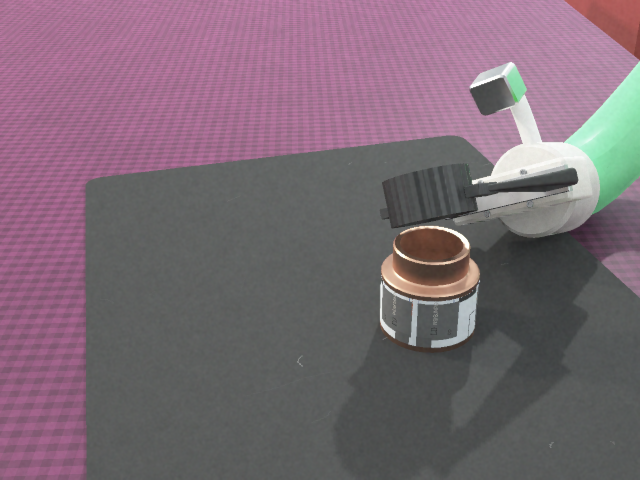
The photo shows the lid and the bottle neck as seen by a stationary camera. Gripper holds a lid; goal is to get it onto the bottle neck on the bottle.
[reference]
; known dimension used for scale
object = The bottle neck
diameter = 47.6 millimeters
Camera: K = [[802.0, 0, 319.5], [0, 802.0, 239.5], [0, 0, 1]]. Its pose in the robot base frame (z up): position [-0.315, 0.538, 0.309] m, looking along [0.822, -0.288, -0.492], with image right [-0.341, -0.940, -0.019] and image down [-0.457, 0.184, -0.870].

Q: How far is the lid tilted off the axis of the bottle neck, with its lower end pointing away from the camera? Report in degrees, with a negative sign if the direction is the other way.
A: -30
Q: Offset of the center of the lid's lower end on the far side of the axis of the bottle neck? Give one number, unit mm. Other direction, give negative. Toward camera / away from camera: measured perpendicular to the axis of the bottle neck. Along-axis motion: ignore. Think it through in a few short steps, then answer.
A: Lower end at (434, 219), bottle neck at (431, 243)
Gap along the axis ≈ 16.3 mm
Pushed straight on, it lands at (433, 242)
Its miss has a component of 1.2 px away from the camera
Scale that way ≈ 0.79 px/mm
Offset = 1.2 / 0.79 = 1.5 mm
Final answer: 1.5
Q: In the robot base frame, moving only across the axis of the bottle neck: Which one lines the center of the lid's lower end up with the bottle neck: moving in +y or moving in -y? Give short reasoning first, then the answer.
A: Move right ≈ -0.9 mm, along [-0.48, -0.88, 0.00]
Move away from the camera ≈ -1.5 mm, along [0.88, -0.48, 0.00]
y: -0.9 × -0.88 + -1.5 × -0.48 = 1.5 mm
Final answer: +y
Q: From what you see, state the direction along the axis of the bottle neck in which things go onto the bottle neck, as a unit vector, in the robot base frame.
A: [0.00, 0.00, -1.00]
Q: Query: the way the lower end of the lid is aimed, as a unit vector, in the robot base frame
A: [-0.55, 0.01, -0.83]
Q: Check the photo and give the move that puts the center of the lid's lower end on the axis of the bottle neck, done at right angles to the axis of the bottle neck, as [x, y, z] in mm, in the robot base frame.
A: [-0.9, 1.5, 0.0]
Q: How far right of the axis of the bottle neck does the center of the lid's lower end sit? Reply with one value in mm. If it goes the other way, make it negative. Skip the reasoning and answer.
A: 0.9
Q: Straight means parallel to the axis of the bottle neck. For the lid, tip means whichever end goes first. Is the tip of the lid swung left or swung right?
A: It's swung right.
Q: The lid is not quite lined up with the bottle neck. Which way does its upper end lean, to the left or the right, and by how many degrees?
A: To the left, 15°
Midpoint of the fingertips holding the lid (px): (427, 202)
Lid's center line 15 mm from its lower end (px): (429, 195)
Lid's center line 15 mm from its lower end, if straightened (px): (435, 197)
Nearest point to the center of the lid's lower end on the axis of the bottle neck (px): (432, 220)
